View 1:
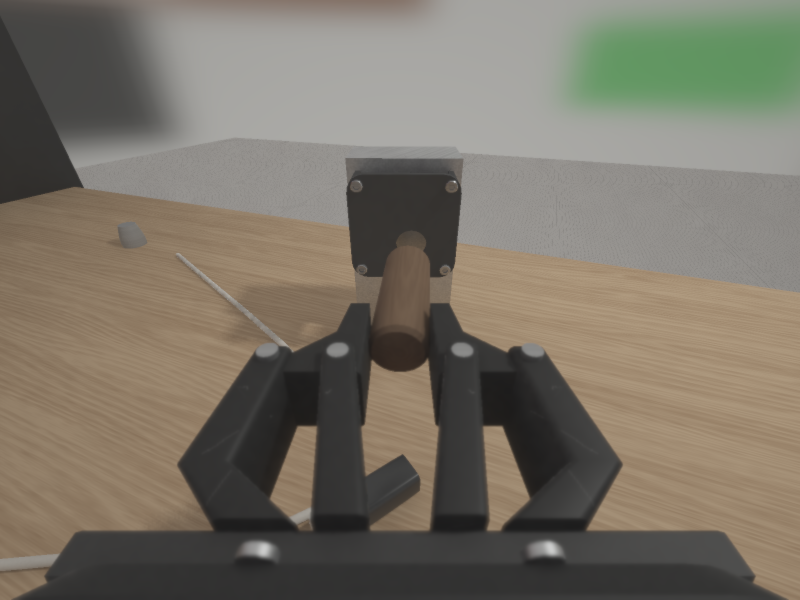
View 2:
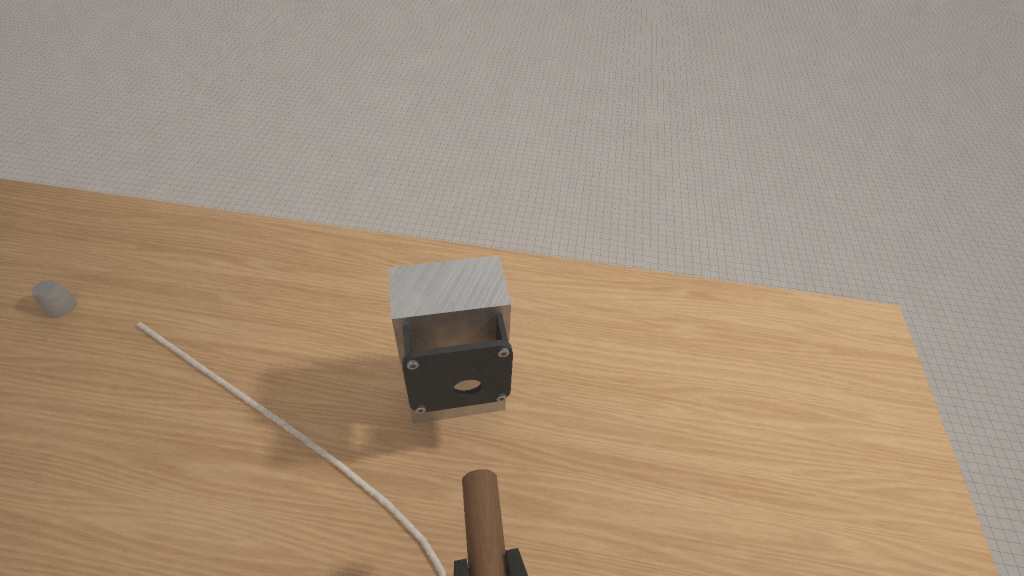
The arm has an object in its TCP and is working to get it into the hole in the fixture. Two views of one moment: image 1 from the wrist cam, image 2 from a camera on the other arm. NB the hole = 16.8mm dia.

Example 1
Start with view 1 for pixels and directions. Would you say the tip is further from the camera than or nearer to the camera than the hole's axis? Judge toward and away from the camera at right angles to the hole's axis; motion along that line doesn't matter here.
Nearer
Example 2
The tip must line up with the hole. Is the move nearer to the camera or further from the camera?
Further
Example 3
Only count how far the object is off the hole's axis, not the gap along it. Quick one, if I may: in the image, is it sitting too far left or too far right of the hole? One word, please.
left
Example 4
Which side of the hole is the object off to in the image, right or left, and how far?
Left, 1.6 mm
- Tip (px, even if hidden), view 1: [408, 264]
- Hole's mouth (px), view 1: [411, 245]
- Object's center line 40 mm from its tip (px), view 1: [400, 331]
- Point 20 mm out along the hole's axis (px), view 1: [411, 261]
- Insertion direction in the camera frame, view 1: [0.02, -0.54, 0.84]
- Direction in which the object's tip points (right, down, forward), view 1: [0.07, -0.55, 0.83]
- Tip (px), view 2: [479, 475]
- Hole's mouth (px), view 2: [467, 388]
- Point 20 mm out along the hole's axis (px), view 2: [472, 420]
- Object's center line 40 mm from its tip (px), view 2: [487, 566]
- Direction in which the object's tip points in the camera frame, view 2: [-0.13, -0.76, 0.64]
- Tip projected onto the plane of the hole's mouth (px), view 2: [463, 370]
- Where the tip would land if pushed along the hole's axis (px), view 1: [407, 212]
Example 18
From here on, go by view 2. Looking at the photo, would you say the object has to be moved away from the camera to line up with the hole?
Yes
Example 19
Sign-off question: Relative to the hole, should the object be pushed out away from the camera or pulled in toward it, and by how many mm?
Out away from the camera, 18.3 mm
